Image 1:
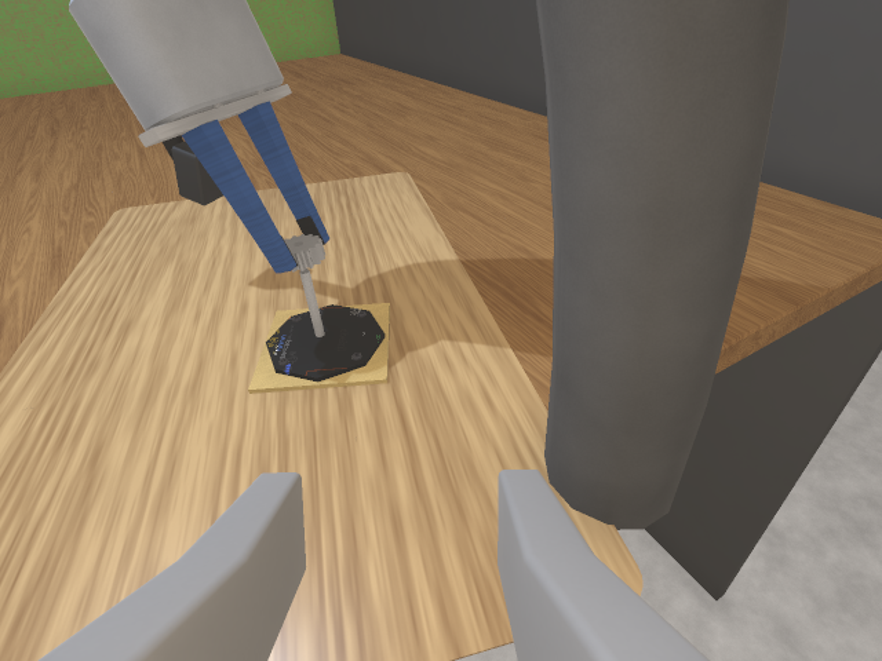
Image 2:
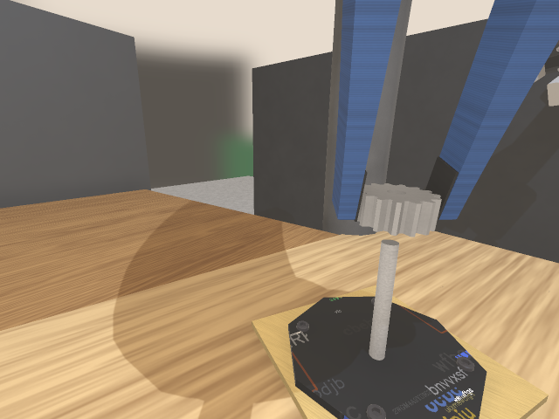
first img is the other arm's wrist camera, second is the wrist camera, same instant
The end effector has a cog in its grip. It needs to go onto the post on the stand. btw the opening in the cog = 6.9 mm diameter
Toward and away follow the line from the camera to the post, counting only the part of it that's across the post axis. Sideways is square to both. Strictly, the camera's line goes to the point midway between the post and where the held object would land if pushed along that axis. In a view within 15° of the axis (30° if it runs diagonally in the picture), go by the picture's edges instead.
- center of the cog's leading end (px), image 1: (303, 260)
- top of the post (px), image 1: (304, 271)
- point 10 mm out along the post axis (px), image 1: (301, 258)
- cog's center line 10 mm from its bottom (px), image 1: (298, 246)
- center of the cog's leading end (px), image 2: (391, 221)
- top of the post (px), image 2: (390, 242)
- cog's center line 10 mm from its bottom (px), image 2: (395, 196)
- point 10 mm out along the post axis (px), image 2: (393, 218)
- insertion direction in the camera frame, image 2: [-0.01, 0.97, 0.25]
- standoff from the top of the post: 8.5 mm
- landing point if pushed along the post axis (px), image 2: (389, 241)
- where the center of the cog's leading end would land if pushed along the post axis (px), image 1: (305, 271)

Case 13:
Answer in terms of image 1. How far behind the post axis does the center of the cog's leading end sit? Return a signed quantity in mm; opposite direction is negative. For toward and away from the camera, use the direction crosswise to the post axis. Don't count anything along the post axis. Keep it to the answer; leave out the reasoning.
-0.8

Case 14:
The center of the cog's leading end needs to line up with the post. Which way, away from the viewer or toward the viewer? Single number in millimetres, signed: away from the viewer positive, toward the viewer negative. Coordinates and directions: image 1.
+0.8

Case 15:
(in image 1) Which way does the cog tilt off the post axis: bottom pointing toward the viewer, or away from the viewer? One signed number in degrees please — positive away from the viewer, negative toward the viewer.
-2

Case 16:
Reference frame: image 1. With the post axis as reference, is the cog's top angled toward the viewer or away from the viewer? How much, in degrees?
away, 2°

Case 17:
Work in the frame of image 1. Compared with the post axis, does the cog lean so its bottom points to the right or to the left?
right

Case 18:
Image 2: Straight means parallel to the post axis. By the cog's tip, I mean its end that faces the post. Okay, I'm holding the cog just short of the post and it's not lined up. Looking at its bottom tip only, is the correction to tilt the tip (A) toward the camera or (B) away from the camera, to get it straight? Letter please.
A

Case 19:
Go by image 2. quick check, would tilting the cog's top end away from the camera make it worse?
no

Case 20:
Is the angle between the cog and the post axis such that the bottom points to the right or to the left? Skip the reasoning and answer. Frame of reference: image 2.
left
